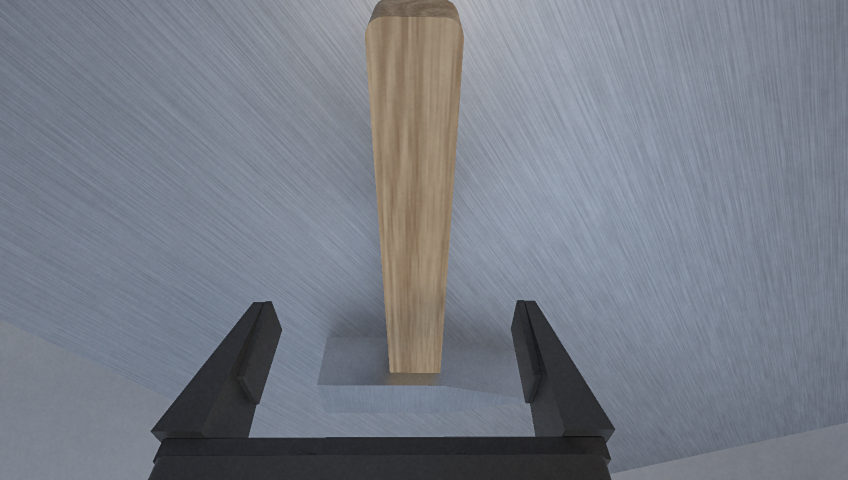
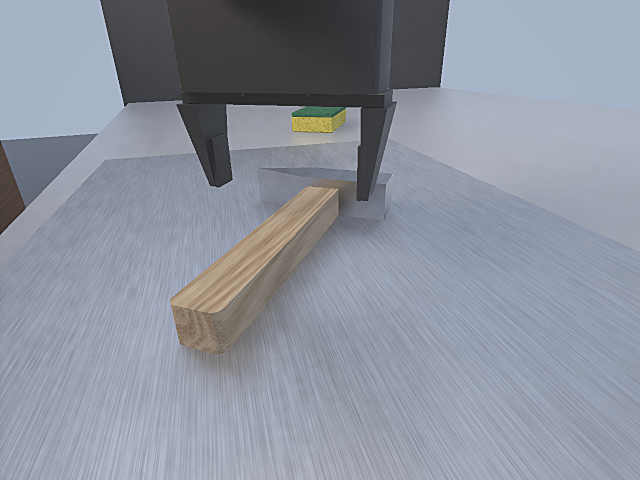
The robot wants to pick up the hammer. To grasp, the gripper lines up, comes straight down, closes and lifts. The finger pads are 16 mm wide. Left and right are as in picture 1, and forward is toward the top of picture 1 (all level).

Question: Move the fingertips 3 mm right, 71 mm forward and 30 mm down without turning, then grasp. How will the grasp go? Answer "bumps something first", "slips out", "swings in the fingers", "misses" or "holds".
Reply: swings in the fingers
